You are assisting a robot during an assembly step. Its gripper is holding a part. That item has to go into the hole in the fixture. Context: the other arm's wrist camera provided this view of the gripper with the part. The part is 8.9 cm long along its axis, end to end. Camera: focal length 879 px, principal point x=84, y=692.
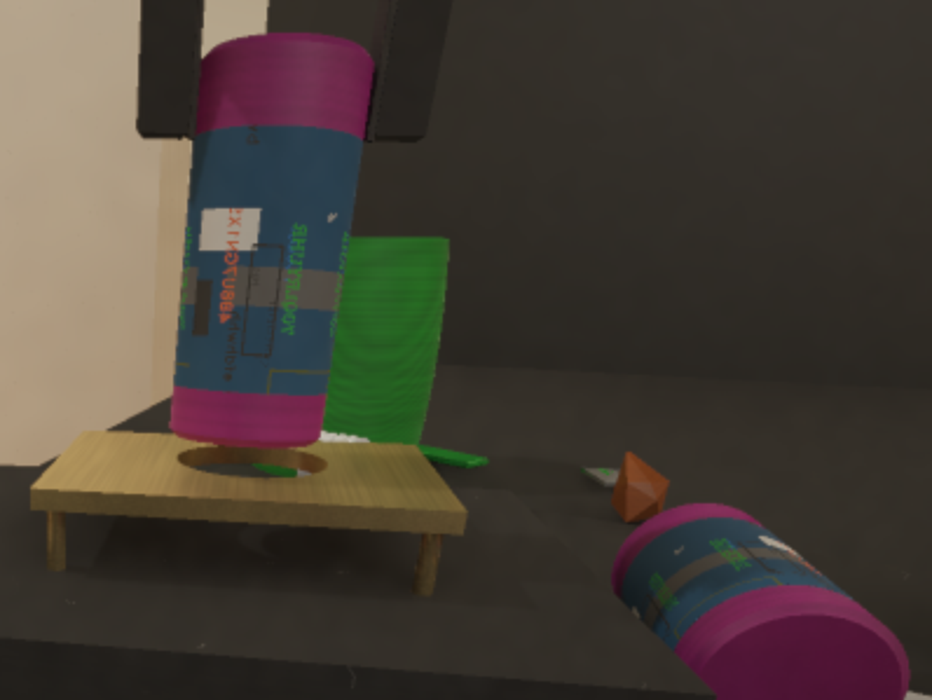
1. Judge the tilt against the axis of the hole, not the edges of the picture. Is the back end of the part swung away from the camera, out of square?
Yes
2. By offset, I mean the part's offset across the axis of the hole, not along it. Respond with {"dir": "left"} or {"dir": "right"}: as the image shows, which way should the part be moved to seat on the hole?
{"dir": "right"}
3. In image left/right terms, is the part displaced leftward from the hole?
Yes
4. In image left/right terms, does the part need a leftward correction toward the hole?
No
